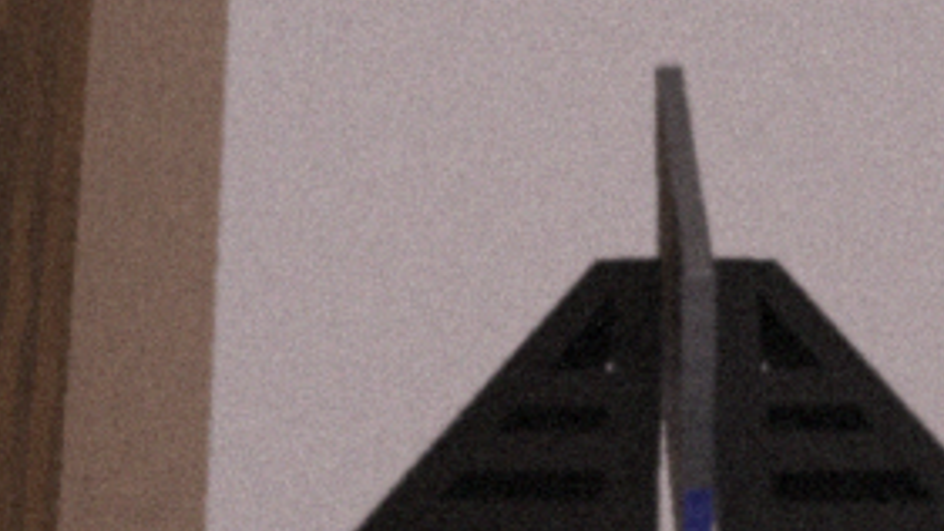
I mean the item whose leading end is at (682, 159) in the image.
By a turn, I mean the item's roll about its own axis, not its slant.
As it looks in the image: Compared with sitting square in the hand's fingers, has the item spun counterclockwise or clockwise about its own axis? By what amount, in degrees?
5° counterclockwise
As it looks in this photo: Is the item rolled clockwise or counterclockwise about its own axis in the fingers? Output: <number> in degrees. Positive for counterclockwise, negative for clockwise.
5
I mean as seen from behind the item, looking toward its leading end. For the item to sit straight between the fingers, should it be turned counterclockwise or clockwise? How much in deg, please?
5° counterclockwise
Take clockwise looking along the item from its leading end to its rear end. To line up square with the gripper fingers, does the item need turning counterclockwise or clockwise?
clockwise
